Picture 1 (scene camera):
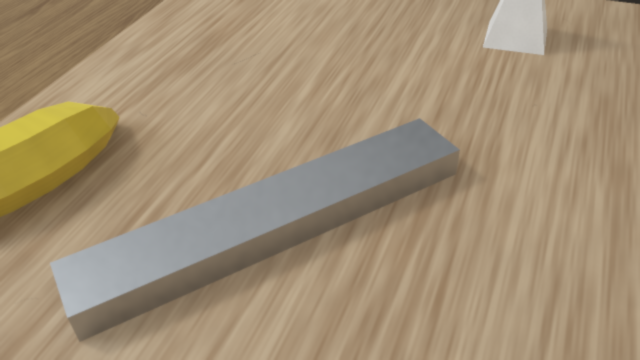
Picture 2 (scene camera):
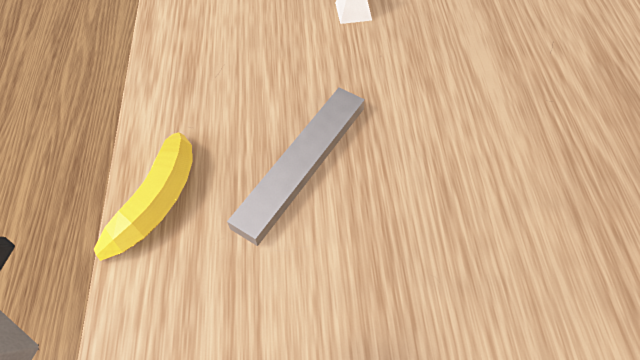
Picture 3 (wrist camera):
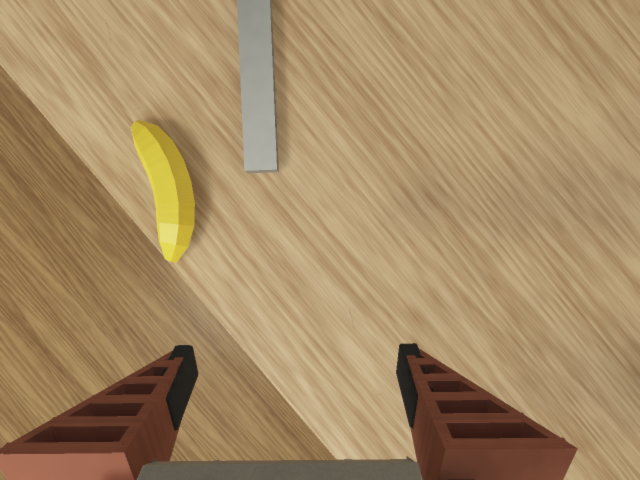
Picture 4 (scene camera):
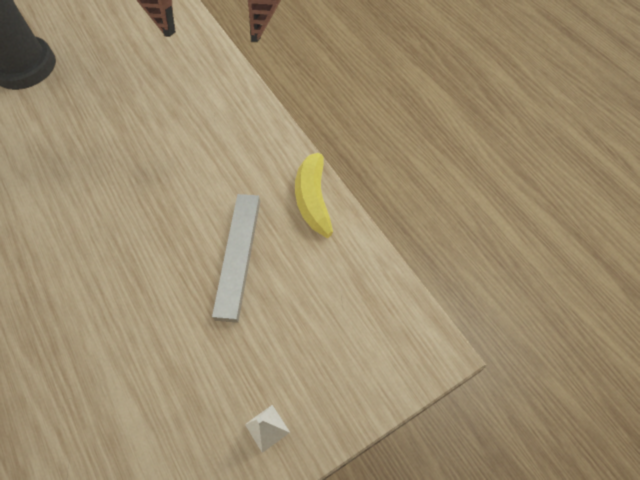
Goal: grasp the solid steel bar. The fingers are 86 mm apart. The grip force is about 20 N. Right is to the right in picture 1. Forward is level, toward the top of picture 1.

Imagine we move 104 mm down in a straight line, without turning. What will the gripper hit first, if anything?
Nothing
